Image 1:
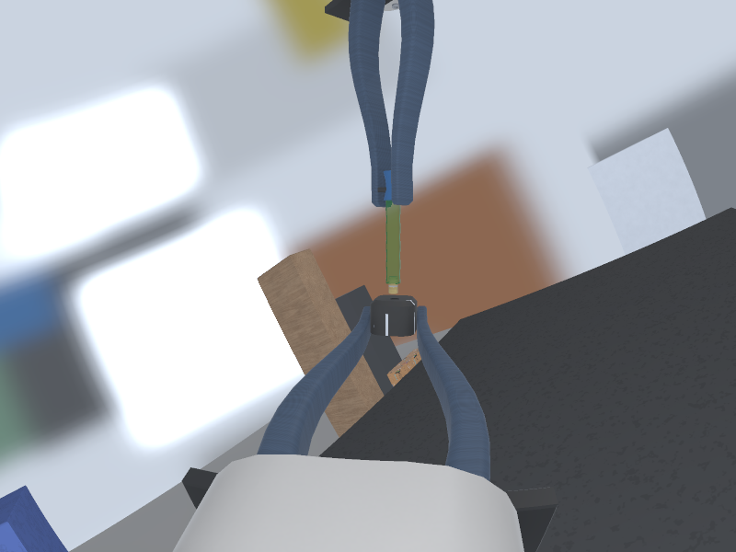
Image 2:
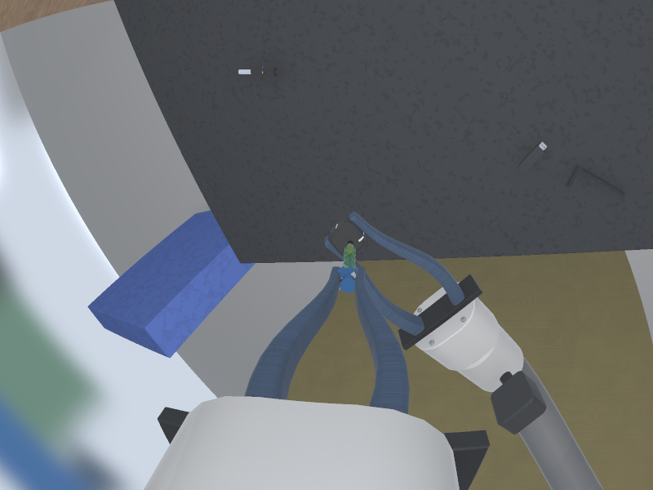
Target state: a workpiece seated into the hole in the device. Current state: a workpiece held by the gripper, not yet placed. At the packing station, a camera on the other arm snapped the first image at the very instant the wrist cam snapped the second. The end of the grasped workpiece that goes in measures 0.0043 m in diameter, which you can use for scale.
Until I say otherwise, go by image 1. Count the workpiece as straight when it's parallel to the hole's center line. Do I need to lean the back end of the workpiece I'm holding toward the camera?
No.

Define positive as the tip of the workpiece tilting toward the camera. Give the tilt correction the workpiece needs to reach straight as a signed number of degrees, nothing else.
2

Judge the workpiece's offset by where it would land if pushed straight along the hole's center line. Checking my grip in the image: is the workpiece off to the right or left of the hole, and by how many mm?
Left, 0.8 mm

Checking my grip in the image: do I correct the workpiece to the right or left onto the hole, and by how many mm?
Right, 0.8 mm

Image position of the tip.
(393, 293)

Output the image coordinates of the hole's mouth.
(394, 298)

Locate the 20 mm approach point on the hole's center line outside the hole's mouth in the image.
(394, 256)

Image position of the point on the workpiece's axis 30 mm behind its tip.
(393, 228)

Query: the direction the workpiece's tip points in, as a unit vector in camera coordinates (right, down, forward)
[0.01, 0.99, 0.14]

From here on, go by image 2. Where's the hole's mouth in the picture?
(350, 243)

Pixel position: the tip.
(350, 246)

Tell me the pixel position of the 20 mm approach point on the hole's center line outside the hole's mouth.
(348, 254)

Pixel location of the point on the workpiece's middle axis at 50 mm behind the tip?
(348, 280)

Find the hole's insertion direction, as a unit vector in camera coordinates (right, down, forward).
[0.11, -0.35, 0.93]

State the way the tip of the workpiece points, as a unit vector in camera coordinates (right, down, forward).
[0.09, -0.37, 0.93]

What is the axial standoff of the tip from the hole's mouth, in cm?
0.29 cm

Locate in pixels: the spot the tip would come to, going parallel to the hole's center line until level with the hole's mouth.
(350, 244)

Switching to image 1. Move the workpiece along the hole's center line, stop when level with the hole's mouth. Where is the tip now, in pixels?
(393, 299)
